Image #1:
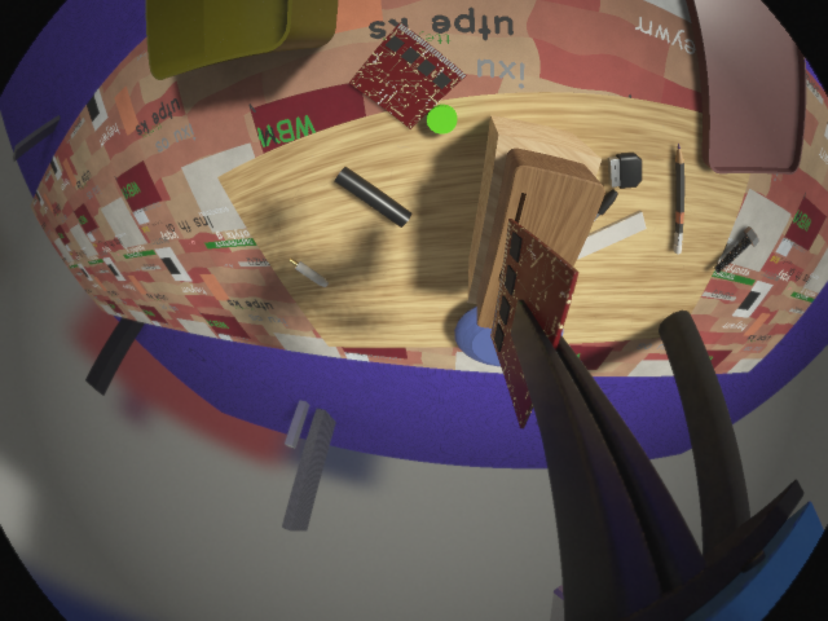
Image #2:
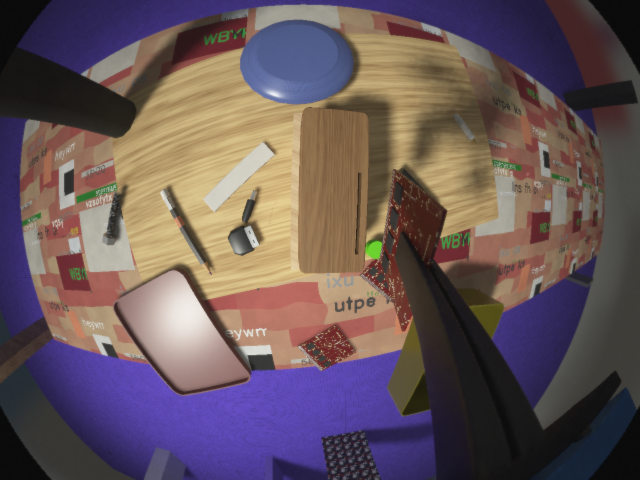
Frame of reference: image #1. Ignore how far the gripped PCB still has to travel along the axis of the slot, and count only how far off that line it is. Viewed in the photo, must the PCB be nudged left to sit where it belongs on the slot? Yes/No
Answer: No
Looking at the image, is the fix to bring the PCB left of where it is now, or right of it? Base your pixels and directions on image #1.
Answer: The fix is to bring it right.
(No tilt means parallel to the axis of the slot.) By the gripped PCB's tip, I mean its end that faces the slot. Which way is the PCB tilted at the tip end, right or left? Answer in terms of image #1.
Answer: Left
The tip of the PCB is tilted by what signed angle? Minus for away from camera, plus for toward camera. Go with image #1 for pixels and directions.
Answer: -17°
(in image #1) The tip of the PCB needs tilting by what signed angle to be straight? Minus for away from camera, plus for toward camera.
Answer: +17°
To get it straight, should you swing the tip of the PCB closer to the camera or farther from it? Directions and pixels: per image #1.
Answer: closer
